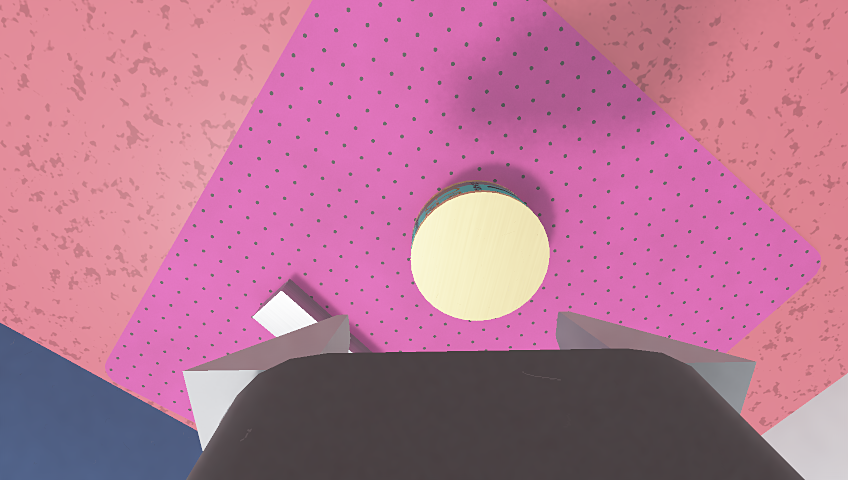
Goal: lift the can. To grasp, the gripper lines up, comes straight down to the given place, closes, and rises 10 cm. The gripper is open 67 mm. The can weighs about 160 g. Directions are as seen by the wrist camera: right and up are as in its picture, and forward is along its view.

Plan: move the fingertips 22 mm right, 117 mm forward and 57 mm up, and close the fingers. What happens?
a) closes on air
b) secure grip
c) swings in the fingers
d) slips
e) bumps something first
d

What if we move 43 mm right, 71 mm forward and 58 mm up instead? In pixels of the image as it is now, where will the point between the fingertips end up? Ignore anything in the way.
(529, 178)

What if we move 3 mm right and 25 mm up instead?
(461, 247)

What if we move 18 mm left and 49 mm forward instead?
(404, 302)

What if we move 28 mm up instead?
(453, 237)

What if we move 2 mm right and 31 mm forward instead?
(453, 309)

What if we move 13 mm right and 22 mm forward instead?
(482, 313)

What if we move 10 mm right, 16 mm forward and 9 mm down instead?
(477, 340)

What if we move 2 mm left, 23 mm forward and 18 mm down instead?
(443, 361)
